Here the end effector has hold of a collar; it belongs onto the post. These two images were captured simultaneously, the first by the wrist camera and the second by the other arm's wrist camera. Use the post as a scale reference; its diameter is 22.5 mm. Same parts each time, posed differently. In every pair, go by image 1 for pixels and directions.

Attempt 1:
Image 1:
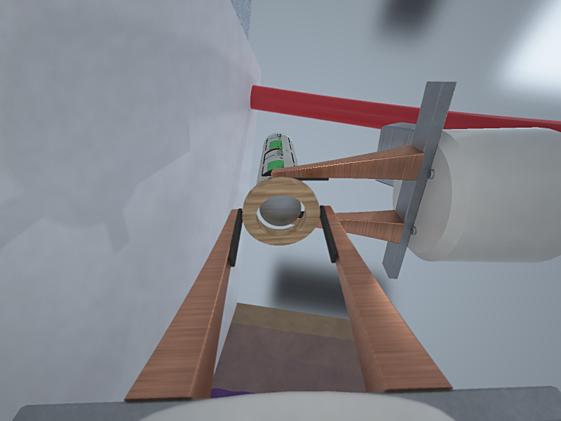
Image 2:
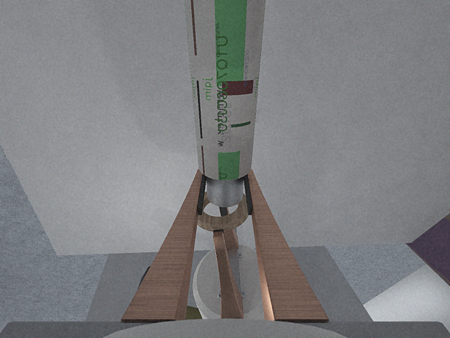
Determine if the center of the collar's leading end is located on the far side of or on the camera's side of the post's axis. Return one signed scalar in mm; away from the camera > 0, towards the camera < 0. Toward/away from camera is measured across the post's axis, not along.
-3
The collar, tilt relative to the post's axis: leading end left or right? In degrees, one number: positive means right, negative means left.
-3
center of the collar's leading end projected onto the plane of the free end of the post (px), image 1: (280, 203)

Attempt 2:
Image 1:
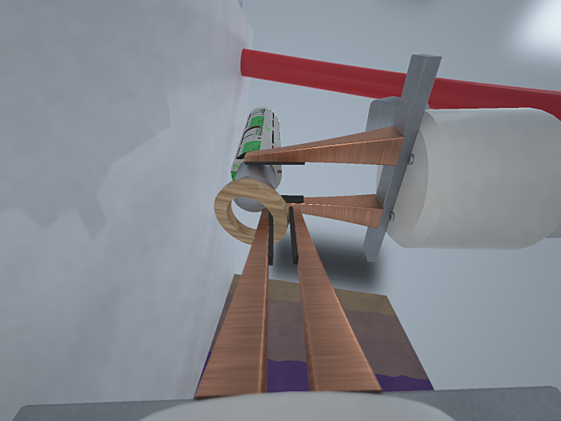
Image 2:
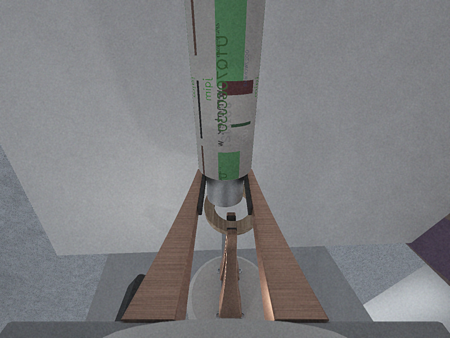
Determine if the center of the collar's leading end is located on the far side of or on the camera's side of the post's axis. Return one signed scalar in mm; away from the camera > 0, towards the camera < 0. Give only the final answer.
5
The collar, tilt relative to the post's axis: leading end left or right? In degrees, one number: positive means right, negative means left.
16
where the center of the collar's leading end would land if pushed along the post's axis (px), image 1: (254, 202)

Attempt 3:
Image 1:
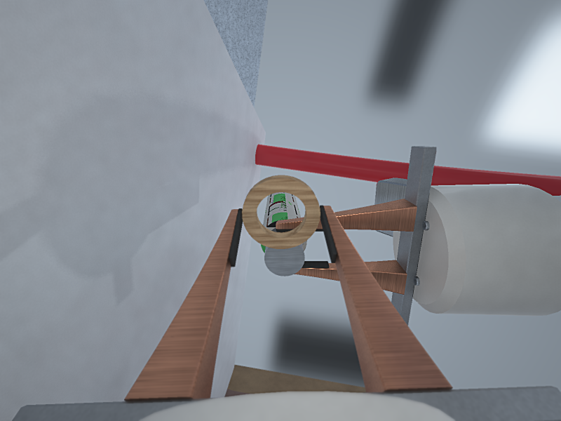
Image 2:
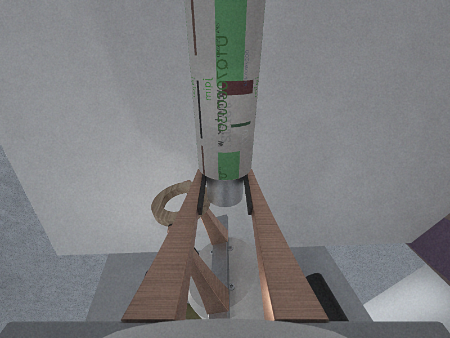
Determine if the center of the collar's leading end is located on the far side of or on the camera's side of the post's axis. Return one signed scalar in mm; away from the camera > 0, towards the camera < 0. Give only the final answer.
-29
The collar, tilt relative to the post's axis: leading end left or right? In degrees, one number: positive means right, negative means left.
0
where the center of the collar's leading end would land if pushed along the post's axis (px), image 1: (281, 209)

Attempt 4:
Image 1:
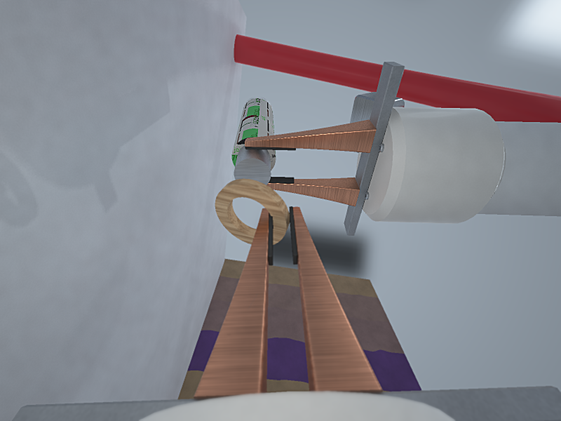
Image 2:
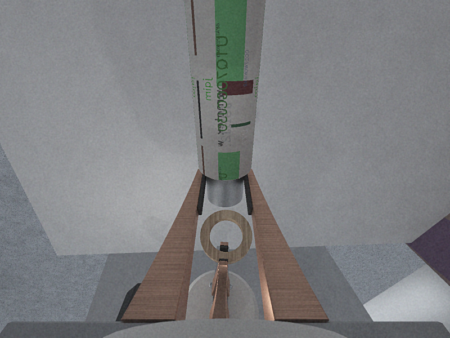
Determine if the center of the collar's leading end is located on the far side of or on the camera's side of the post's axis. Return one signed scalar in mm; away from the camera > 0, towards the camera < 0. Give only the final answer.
1
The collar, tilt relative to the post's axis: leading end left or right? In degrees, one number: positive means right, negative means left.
22
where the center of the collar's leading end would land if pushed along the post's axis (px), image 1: (256, 176)
